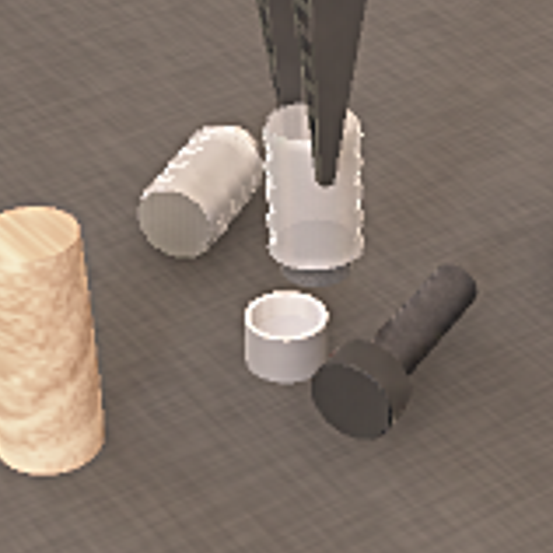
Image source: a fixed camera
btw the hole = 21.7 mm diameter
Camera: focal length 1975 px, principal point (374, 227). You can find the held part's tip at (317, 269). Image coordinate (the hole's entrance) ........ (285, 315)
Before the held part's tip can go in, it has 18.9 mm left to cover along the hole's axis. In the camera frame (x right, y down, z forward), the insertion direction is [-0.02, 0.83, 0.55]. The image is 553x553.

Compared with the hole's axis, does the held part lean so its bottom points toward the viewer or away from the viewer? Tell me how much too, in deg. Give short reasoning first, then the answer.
Bottom at (317, 269)
30 mm back along its center line: (313, 178)
If it were straight, that would be at (317, 183)
The difference has a component of 5.0 px away from the viewer
At about 1.87 px/mm, that's 5.0 / 1.87 = 2.7 mm
Its back end leans asin(2.7 / 30) = 5° that way, so its bottom points toward the viewer
=> toward, 5 degrees
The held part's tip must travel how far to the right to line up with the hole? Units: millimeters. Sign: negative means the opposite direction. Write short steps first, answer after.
Bottom at (317, 269), hole at (285, 315)
Gap along the axis ≈ 18.9 mm
Pushed straight in, it lands at (316, 321)
Its miss has a component of 31.0 px to the right
Scale that way ≈ 3.34 px/mm
Offset = 31.0 / 3.34 = 9.3 mm
=> -9.3
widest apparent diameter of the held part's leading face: 69 px
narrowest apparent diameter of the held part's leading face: 34 px
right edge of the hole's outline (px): (322, 315)
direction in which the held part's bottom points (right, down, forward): [0.02, 0.88, 0.48]
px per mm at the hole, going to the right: 3.3
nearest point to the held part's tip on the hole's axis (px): (285, 263)
